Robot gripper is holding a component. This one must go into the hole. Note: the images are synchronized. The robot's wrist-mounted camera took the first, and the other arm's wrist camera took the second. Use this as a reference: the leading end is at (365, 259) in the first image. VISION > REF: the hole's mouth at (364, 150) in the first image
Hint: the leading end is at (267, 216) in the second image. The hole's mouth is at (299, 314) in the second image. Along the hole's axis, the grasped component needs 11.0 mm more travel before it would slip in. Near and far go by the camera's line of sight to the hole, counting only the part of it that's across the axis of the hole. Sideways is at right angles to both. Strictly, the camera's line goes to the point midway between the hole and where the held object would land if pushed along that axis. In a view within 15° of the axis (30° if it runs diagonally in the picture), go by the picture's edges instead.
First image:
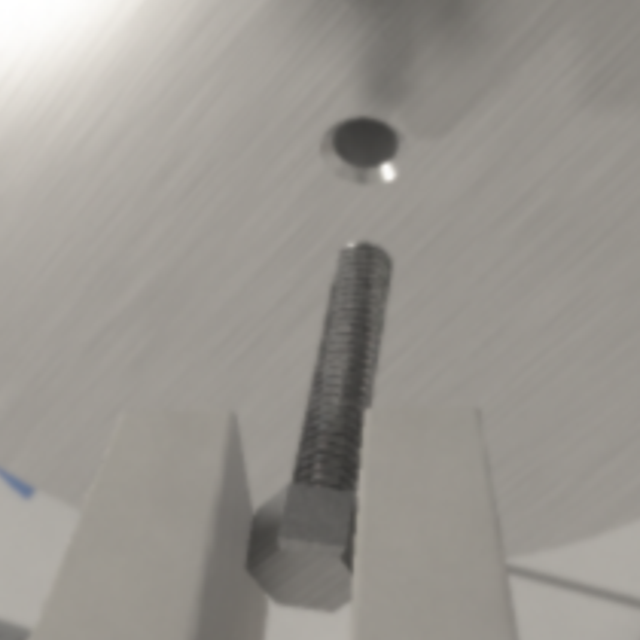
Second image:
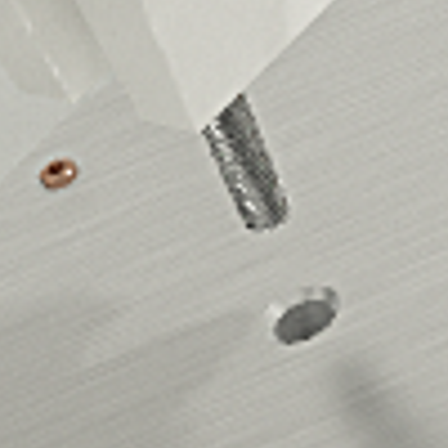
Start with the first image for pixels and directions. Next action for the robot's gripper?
Tilt the component's back end 3 degrees right, pivoting on its leading end. Shift the component 1 mm left and 2 mm to the near side. Then push it straight in.
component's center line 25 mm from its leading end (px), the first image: (314, 539)
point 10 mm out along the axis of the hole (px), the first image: (355, 230)
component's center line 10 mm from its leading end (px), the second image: (234, 139)
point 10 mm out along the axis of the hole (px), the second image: (262, 242)
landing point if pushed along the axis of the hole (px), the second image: (309, 296)
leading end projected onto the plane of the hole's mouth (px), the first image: (374, 170)
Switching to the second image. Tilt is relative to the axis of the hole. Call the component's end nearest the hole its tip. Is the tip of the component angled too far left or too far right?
Too far left
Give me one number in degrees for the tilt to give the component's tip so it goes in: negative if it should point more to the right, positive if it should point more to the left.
-3°
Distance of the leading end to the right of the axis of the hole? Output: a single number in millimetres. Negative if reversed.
2
